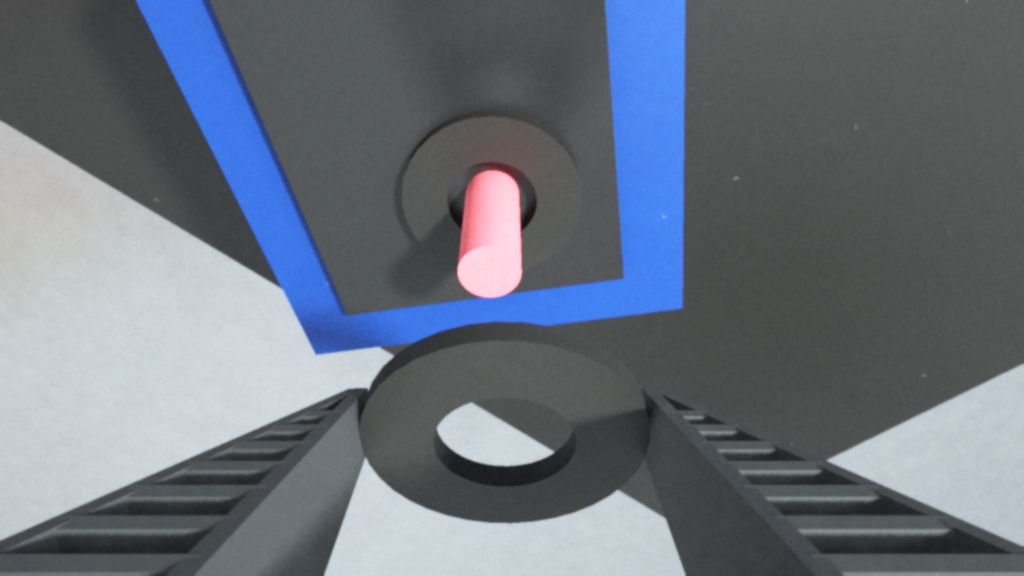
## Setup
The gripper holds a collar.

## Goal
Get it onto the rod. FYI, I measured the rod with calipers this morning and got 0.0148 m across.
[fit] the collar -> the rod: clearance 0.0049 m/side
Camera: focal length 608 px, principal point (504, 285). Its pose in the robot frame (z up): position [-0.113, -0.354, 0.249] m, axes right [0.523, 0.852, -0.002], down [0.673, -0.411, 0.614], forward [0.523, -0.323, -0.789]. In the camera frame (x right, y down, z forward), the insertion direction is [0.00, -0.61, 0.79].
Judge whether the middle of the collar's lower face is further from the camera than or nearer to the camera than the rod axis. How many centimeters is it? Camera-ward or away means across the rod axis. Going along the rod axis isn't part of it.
further, 0.1 cm

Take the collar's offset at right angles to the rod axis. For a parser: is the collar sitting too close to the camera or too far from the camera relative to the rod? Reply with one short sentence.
It is too far from the camera.

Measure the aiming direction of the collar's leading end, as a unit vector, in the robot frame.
[0.00, 0.01, -1.00]

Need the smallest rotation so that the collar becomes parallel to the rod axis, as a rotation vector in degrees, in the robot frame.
[0, 0, 0]

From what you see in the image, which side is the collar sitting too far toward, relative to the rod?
The right

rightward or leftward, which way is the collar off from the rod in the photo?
rightward

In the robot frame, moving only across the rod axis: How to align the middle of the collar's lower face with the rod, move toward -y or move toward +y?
-y

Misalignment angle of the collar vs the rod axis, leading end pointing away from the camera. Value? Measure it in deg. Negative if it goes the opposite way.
0

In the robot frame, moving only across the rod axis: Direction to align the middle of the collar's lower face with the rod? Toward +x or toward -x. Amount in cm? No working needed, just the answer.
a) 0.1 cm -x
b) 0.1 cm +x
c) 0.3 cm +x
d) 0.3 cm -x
d
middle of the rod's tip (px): (489, 272)
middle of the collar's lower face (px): (504, 424)
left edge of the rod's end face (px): (457, 271)
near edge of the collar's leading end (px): (508, 320)
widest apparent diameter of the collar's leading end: 280 px
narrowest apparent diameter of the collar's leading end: 182 px
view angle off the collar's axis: 51 deg
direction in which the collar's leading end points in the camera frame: [0.01, -0.62, 0.78]
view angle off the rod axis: 37 deg
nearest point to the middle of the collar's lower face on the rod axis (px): (484, 420)
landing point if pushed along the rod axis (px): (505, 276)
